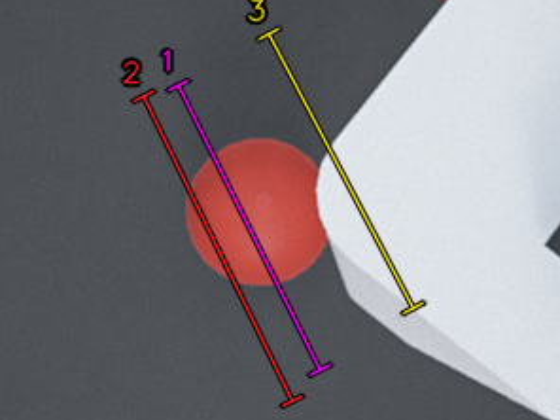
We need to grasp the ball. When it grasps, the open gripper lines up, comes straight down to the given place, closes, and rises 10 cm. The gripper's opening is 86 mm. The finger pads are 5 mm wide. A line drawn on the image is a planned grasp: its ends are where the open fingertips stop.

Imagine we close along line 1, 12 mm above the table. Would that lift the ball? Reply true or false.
true
